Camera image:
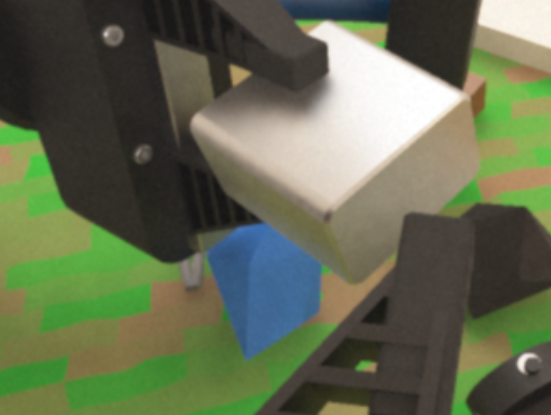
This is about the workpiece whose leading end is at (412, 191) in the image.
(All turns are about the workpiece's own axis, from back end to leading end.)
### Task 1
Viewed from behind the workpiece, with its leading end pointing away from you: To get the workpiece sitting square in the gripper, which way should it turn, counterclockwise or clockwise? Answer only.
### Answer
counterclockwise
